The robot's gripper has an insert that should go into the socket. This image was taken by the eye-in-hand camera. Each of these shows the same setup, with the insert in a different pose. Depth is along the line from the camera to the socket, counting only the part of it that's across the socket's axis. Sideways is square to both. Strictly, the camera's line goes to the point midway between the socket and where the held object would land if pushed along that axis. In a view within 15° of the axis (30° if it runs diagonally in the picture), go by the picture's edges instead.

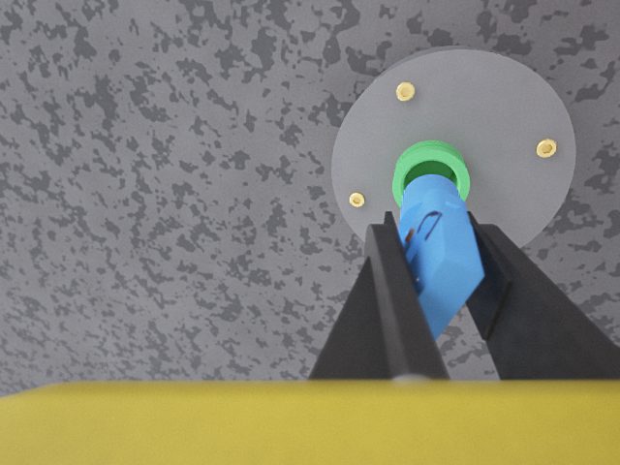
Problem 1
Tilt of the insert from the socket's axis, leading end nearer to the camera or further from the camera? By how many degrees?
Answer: 0°
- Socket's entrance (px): (430, 186)
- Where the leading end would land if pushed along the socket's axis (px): (429, 186)
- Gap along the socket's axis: 8 mm

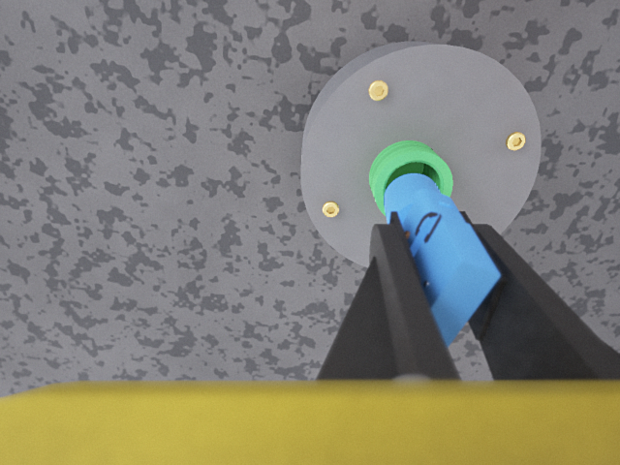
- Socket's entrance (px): (413, 189)
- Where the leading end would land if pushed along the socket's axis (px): (409, 193)
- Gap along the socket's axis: 1 mm

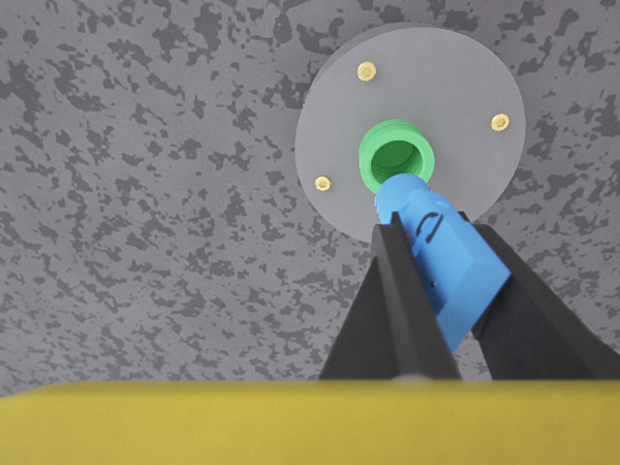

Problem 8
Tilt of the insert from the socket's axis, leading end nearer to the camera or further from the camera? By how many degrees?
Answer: Further, 2°
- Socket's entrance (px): (396, 166)
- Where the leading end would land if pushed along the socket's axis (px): (395, 179)
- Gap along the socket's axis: 12 mm

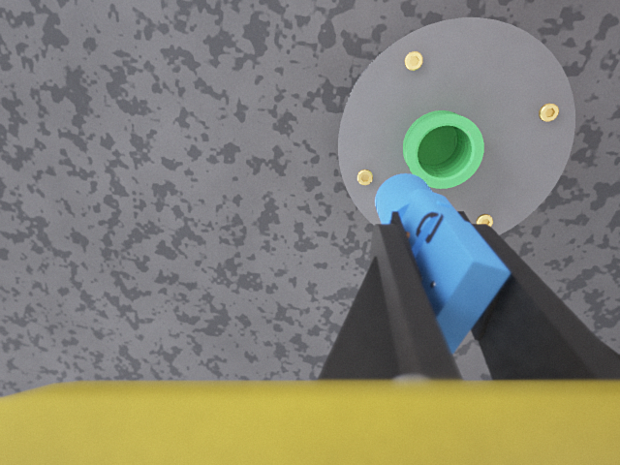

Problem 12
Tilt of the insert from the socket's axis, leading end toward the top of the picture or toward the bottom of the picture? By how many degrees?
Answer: Up, 5°
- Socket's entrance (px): (444, 152)
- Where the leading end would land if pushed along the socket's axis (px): (396, 184)
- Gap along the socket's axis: 12 mm

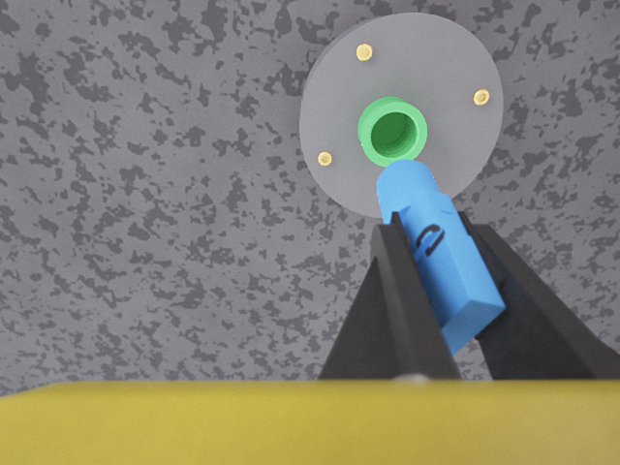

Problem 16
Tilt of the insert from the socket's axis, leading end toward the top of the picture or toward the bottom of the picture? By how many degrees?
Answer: Up, 13°
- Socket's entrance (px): (394, 136)
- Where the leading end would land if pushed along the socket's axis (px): (384, 148)
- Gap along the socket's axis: 30 mm

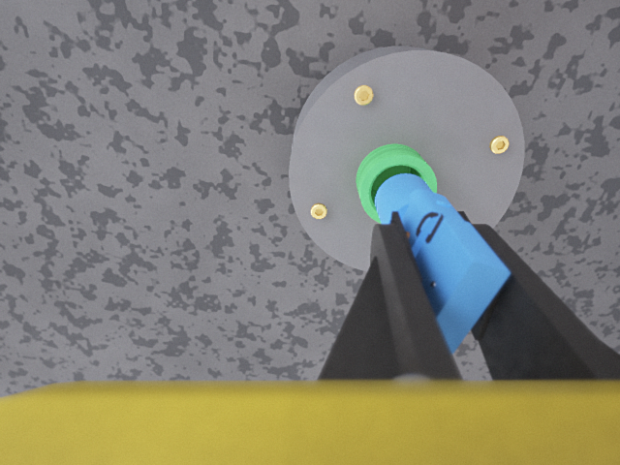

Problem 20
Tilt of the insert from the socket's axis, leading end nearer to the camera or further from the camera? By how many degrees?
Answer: 0°
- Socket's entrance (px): (398, 192)
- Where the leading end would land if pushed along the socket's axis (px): (398, 192)
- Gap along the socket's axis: 2 mm

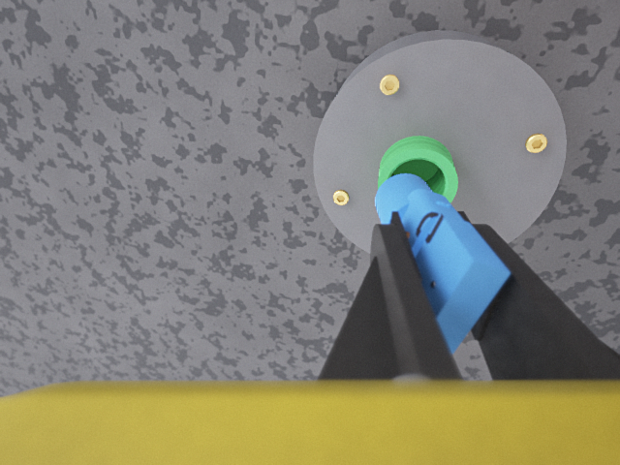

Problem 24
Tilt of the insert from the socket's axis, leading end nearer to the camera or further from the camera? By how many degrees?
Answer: Further, 2°
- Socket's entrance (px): (416, 186)
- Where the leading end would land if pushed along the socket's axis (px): (400, 191)
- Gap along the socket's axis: 3 mm

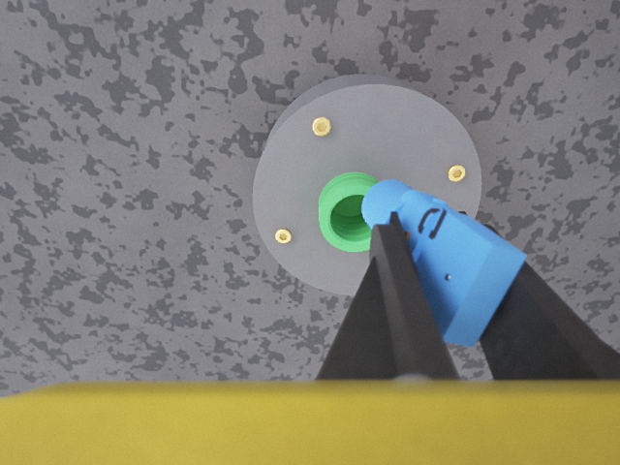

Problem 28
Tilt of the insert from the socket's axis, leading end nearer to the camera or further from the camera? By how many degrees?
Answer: Further, 1°
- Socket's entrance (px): (356, 220)
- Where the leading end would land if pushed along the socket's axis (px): (383, 200)
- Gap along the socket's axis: 1 mm
